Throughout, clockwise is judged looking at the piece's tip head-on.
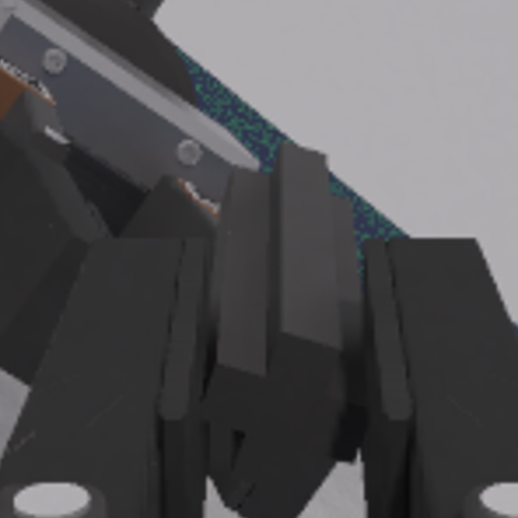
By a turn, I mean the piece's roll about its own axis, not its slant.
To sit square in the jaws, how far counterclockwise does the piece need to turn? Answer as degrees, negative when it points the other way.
-18
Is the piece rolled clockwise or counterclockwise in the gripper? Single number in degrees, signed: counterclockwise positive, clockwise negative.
18
